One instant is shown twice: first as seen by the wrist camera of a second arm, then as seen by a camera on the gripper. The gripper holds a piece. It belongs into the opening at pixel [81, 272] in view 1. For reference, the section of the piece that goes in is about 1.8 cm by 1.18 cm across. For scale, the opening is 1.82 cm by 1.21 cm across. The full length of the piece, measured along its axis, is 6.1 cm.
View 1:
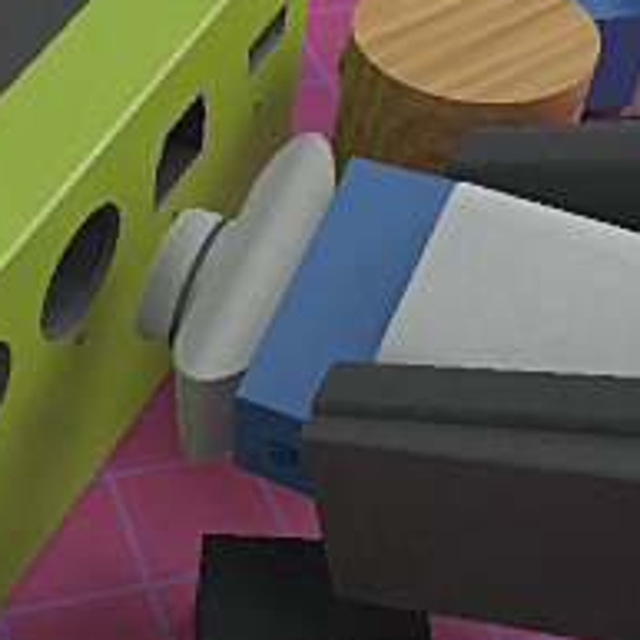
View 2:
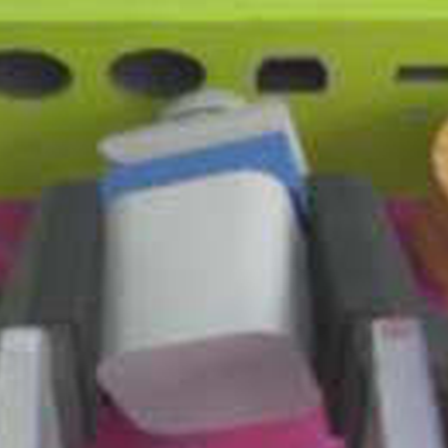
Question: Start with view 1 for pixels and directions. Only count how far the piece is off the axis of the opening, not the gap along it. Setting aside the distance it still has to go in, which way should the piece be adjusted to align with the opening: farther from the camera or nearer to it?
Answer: Nearer

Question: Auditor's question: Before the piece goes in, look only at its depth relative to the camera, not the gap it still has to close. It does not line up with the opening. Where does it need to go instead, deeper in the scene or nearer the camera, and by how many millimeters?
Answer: Nearer the camera, 9.8 mm

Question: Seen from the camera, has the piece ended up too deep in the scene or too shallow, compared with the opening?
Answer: Too deep

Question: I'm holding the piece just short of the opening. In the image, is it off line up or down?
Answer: up

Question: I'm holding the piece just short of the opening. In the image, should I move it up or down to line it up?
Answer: down

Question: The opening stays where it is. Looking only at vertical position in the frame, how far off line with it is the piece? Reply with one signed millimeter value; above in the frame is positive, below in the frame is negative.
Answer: +3.2 mm

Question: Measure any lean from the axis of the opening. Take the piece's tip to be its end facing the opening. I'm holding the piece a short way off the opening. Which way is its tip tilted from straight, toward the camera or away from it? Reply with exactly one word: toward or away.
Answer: toward

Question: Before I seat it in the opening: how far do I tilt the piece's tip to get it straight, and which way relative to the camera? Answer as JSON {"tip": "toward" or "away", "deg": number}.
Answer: {"tip": "away", "deg": 2}

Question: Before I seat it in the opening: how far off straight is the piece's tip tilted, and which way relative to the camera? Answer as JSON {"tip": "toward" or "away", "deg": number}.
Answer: {"tip": "toward", "deg": 2}
